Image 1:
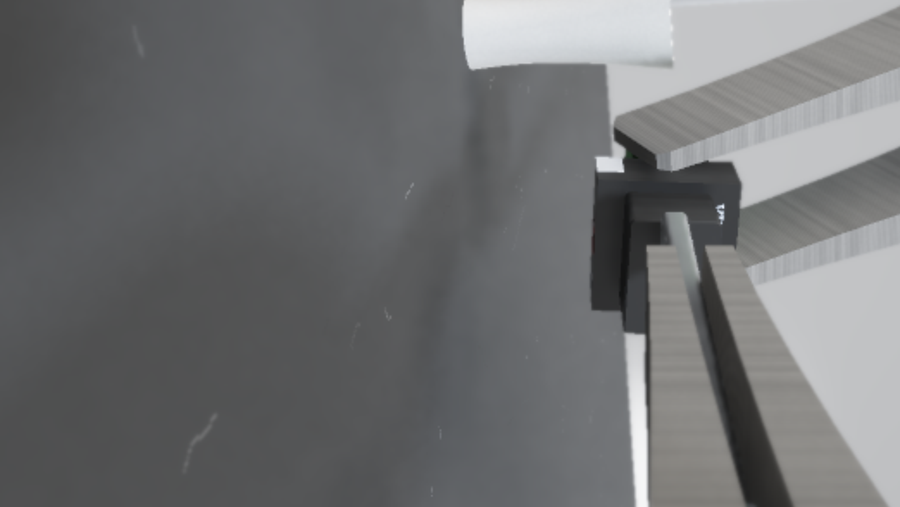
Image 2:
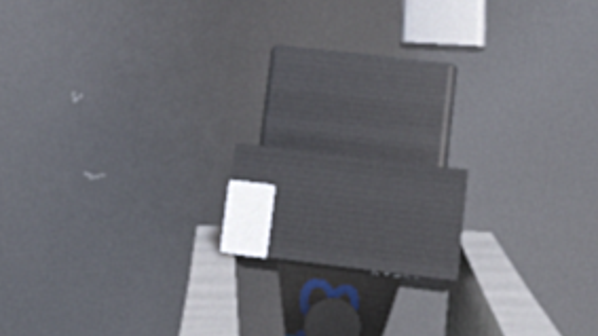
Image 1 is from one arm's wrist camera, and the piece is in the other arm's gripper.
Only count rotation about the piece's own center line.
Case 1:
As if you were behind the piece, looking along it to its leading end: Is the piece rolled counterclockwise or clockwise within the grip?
counterclockwise
